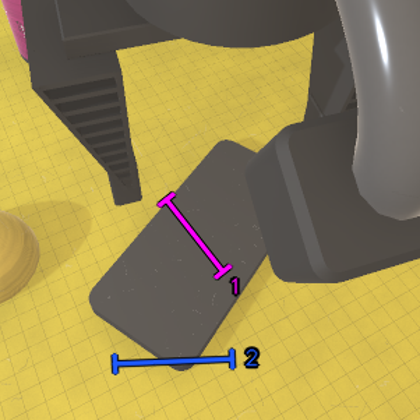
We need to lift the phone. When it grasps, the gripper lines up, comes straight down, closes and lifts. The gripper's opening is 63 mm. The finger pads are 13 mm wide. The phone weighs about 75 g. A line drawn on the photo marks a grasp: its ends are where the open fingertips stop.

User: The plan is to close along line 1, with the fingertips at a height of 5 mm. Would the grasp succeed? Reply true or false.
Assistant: false
